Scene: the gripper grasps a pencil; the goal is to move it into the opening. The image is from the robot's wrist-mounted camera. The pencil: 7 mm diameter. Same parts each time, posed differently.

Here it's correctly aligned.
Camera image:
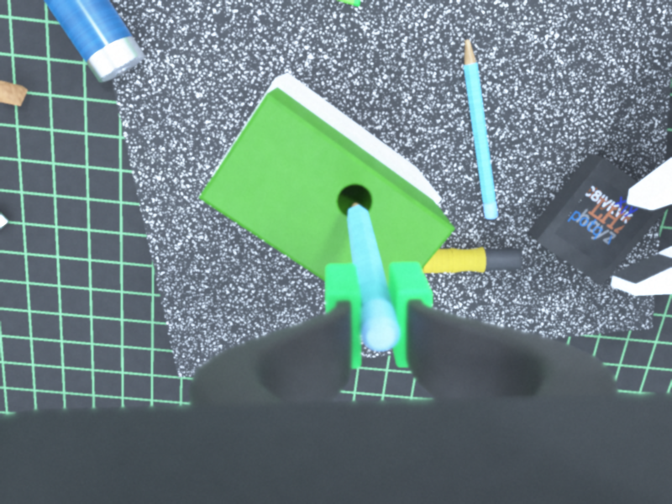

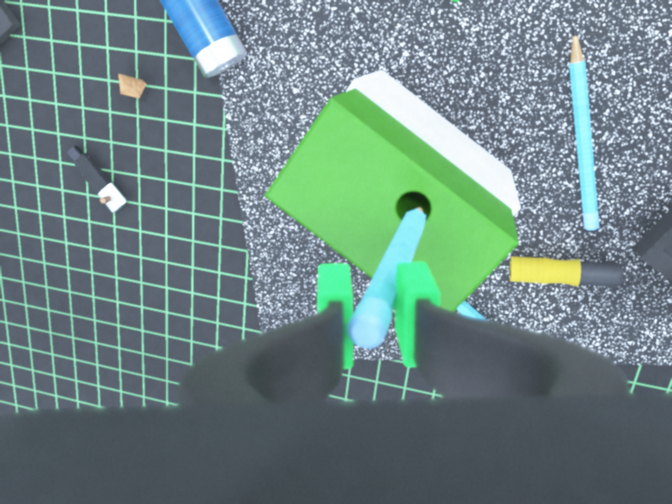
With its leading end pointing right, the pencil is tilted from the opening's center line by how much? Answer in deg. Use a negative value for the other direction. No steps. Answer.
1
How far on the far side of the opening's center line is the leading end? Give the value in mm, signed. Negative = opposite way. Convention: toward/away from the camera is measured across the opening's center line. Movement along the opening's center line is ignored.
-1.4
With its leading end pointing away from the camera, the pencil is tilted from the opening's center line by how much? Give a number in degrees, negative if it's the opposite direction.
2
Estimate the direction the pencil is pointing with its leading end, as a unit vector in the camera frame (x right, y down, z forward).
[0.23, -0.30, 0.92]

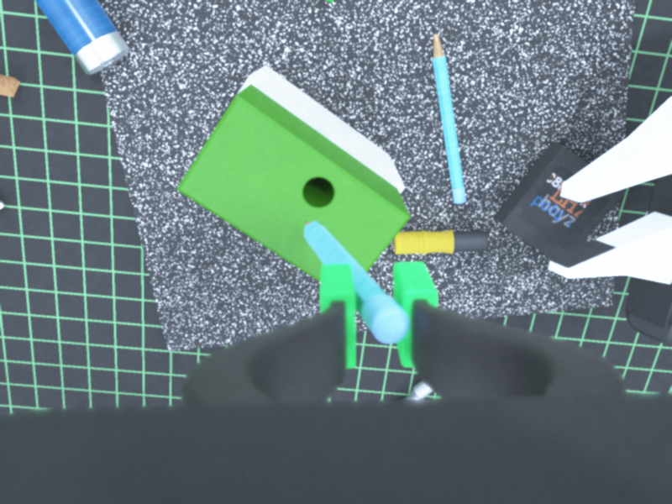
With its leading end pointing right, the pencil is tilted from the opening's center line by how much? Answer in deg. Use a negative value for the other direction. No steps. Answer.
-10
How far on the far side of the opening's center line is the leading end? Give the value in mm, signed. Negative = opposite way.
3.8
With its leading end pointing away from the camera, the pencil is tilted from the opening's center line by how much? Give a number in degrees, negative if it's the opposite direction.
8
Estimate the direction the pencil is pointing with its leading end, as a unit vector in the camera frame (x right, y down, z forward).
[-0.21, -0.24, 0.95]

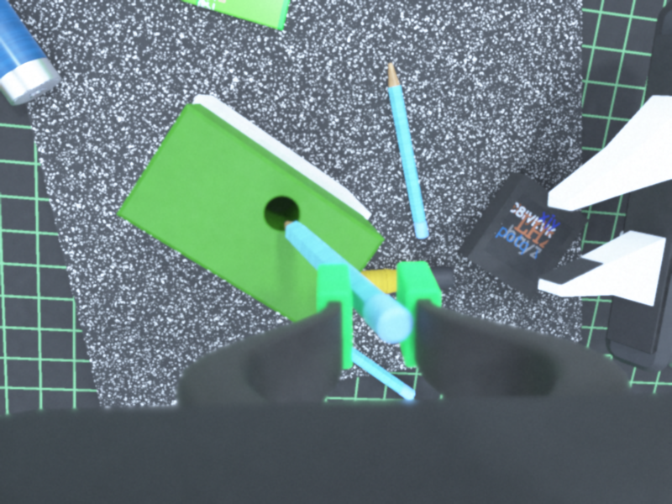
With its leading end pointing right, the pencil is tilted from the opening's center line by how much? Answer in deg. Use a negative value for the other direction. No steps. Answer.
-9
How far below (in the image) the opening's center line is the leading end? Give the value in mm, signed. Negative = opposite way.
2.9
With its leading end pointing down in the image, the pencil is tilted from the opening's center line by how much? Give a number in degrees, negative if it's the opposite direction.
0
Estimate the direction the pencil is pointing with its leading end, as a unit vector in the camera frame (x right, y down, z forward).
[-0.29, -0.24, 0.93]

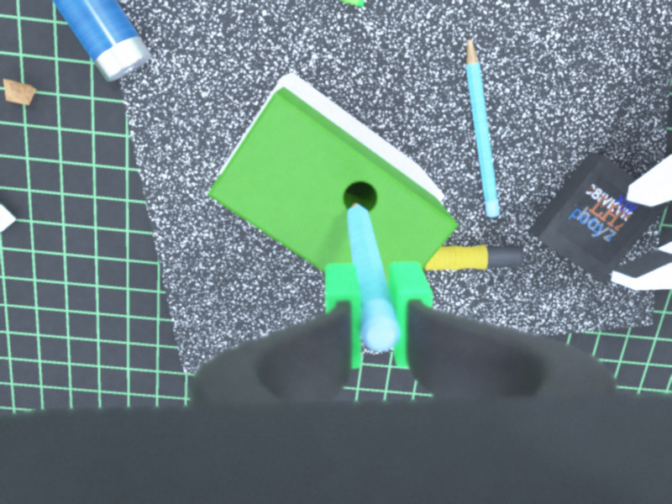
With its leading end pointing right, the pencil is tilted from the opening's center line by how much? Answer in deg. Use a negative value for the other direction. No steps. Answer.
0
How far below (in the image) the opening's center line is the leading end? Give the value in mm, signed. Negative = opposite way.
0.1
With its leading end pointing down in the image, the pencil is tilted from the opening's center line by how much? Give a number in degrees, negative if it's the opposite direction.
0
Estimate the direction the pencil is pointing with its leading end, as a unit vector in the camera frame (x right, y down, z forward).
[-0.02, -0.32, 0.95]

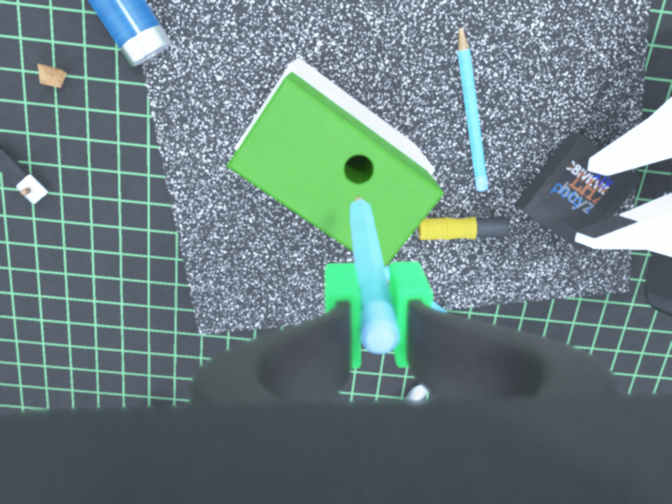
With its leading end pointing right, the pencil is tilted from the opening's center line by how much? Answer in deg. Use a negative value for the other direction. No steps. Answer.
0
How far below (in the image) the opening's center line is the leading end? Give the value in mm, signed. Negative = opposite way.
0.4
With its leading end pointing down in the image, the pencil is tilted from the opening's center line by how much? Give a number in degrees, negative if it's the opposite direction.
0
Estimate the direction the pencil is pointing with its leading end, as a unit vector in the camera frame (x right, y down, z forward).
[-0.01, -0.35, 0.94]
